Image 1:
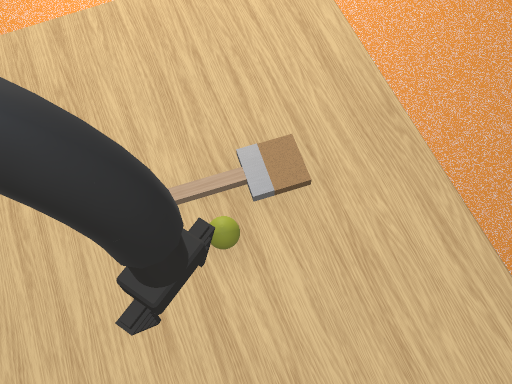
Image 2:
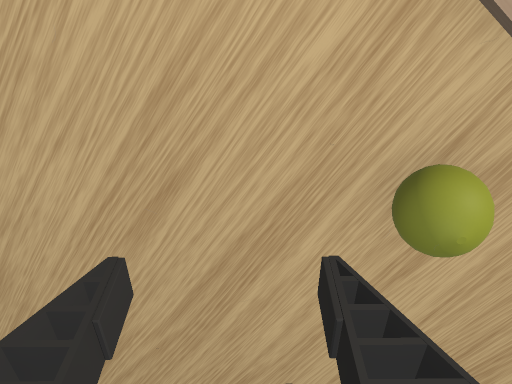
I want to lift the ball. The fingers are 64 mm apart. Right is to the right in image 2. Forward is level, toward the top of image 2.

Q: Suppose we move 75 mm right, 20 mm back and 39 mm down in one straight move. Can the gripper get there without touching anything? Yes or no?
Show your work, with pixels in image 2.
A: Path of the gripper's tip: [224, 275] to [398, 244]
Height above the table: 48 mm to 9 mm
After 40 mm, a finger hits the ball at [417, 241].
Answer: No

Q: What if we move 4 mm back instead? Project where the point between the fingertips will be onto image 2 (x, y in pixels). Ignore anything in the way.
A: [225, 284]

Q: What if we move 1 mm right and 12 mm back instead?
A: [228, 300]

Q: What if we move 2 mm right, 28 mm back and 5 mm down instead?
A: [233, 319]

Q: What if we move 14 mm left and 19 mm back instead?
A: [187, 313]
